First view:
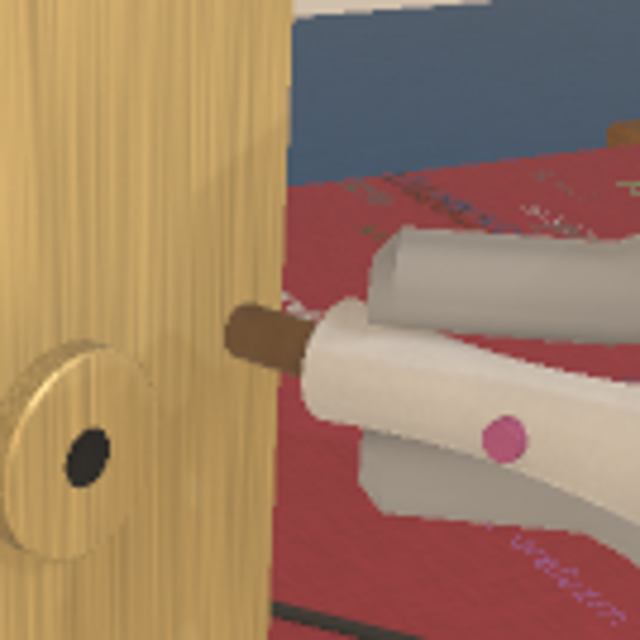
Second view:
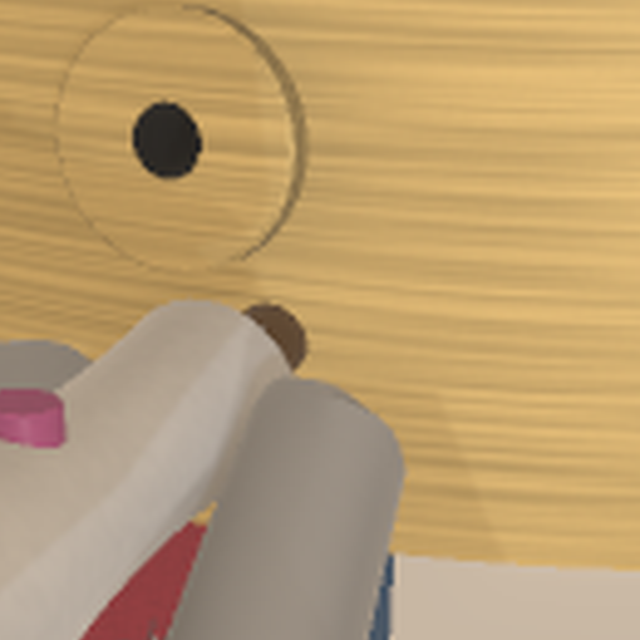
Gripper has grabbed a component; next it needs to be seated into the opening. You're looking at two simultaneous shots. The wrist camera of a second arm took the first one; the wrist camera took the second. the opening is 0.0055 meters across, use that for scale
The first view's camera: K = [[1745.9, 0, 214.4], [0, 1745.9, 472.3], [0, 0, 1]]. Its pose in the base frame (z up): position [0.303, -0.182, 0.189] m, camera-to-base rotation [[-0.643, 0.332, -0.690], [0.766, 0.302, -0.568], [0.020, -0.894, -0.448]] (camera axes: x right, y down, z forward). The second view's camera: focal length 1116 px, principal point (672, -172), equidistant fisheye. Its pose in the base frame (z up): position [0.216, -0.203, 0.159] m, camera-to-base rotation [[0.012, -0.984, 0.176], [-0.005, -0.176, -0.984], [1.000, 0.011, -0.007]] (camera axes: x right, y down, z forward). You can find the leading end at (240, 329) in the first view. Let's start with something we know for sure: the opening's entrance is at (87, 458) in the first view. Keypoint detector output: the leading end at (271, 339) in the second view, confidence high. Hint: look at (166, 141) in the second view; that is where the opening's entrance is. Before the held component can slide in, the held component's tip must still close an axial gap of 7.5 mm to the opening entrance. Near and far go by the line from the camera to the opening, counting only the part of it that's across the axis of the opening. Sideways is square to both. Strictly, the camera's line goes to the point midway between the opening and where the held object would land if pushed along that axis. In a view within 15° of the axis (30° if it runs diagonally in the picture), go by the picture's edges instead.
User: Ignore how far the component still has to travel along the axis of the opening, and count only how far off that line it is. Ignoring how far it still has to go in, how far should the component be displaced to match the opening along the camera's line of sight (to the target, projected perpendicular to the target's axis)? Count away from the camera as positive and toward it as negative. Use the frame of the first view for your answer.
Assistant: -3.9 mm
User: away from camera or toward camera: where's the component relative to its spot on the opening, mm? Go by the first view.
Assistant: away from camera, 3.9 mm
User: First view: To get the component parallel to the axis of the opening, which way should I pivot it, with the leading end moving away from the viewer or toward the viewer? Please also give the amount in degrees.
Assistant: 0°
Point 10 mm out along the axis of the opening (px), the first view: (176, 494)
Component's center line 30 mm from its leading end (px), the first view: (556, 426)
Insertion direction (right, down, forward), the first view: [-0.77, -0.30, 0.57]
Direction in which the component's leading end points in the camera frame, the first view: [-0.77, -0.29, 0.56]
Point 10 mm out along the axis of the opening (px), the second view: (96, 154)
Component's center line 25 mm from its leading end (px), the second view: (75, 492)
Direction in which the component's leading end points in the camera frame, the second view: [-0.01, 0.16, 0.99]
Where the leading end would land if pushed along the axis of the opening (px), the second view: (310, 311)
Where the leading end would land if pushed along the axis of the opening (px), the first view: (173, 307)
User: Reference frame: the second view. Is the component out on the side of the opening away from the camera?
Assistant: No
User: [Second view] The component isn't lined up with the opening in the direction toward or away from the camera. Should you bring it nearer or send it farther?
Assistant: Farther
